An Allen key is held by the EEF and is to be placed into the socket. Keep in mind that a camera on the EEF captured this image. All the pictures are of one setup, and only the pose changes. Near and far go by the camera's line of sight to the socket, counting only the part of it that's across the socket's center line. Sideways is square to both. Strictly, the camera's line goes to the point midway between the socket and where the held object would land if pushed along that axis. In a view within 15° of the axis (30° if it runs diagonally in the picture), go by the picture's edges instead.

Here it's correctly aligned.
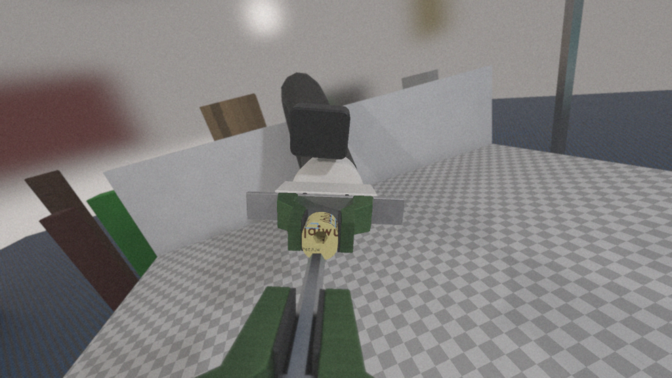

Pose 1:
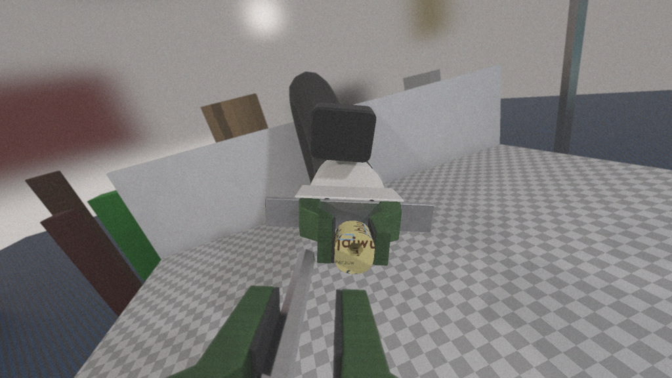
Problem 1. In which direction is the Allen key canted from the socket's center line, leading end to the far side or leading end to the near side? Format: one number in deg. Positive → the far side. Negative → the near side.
-3
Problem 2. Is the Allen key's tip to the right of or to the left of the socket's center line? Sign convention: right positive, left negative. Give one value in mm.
-22.8
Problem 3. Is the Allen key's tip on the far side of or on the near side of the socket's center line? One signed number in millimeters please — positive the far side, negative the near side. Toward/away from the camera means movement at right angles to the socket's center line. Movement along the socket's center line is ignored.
-1.9
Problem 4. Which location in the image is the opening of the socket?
(355, 249)
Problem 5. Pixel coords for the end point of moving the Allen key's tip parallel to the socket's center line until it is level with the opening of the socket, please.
(310, 244)
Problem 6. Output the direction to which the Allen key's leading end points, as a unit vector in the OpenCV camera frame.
[0.02, -0.28, 0.96]

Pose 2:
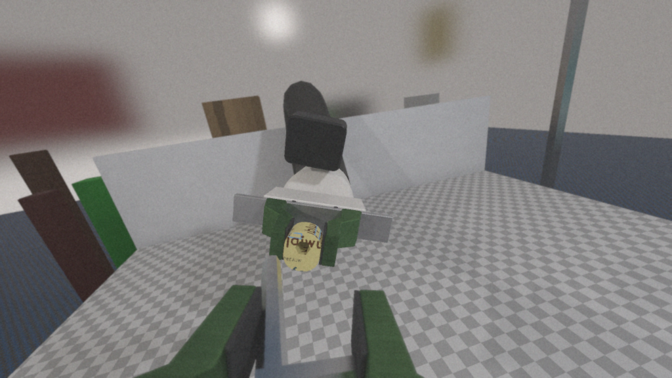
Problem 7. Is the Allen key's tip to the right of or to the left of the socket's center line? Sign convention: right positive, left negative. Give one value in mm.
-11.5
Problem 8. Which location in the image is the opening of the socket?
(302, 248)
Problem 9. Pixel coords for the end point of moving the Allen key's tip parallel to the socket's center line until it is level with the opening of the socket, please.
(282, 242)
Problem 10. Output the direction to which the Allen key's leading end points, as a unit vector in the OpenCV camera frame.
[-0.26, -0.20, 0.94]

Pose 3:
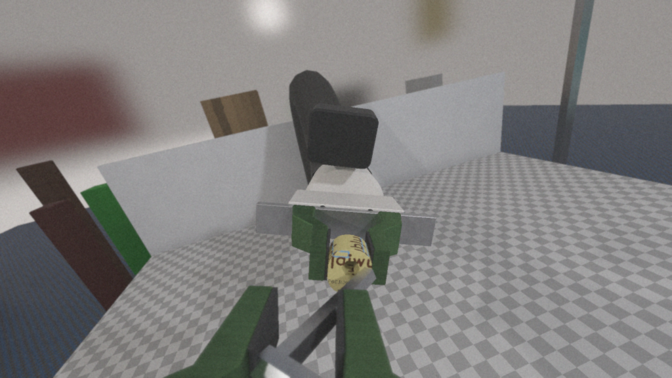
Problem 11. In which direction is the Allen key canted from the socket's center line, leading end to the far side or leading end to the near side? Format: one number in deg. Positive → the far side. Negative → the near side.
+14
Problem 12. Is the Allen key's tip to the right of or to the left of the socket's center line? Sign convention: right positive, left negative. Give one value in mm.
+7.3
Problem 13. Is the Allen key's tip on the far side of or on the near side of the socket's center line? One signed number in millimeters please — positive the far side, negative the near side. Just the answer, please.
+2.0
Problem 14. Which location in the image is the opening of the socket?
(350, 268)
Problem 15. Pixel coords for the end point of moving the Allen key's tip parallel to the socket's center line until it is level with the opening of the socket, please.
(367, 269)
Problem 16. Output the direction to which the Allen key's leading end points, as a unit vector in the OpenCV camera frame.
[0.50, -0.07, 0.86]

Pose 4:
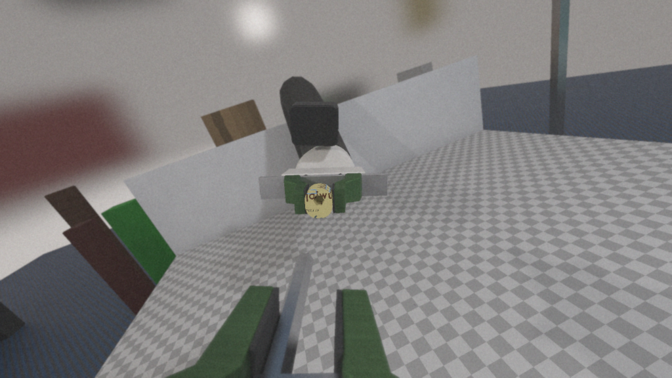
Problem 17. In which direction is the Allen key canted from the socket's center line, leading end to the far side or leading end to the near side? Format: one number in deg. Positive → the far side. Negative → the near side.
0
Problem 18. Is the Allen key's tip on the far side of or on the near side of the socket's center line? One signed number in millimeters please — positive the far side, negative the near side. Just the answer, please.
+7.6
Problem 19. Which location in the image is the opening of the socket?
(318, 200)
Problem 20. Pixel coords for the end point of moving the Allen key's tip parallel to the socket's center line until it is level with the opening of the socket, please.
(317, 210)
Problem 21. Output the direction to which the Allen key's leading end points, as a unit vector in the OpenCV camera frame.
[0.01, -0.24, 0.97]

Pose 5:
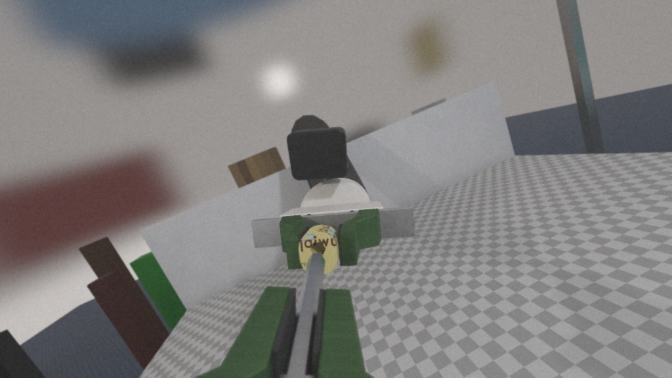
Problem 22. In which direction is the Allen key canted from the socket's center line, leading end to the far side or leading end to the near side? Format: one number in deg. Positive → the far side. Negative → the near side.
-6
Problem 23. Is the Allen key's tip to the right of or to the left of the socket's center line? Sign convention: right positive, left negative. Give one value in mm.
+1.7
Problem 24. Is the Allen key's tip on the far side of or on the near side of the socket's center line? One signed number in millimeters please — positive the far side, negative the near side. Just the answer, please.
-1.0
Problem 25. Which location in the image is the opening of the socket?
(318, 249)
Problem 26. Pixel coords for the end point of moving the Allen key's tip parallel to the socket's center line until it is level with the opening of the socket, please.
(321, 249)
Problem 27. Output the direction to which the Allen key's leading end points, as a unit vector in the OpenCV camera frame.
[0.01, -0.24, 0.97]
